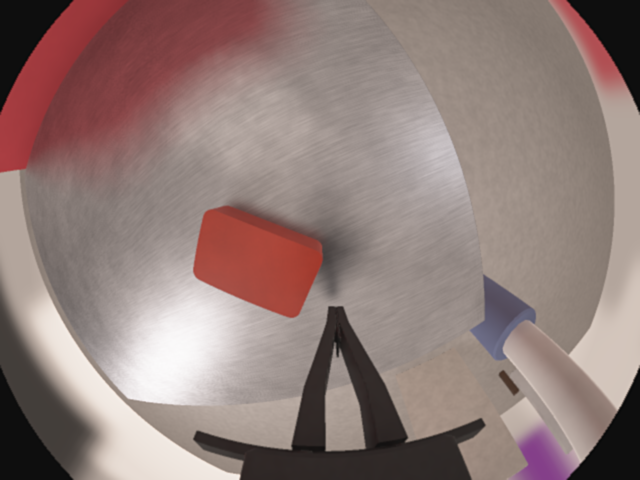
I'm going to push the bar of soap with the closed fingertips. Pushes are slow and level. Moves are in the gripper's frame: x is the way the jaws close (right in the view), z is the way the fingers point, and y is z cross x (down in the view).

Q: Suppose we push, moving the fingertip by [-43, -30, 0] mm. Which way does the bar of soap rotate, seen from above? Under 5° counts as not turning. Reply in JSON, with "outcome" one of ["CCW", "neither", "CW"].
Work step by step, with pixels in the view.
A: The push goes from [335, 315] to [279, 280].
In the view, it goes mostly left.
The center of mass is at [255, 260]. Projected to the push's height, it's at [252, 264].
The push's line passes through the center of mass.
Pushing left, through the center of mass, slides it with almost no turn.
Answer: {"outcome": "neither"}

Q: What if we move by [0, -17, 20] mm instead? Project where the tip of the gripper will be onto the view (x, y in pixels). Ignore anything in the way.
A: [334, 286]

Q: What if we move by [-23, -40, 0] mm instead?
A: [306, 269]

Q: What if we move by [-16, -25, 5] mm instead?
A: [315, 285]

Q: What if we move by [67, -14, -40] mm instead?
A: [438, 327]

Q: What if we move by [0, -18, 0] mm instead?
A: [336, 297]
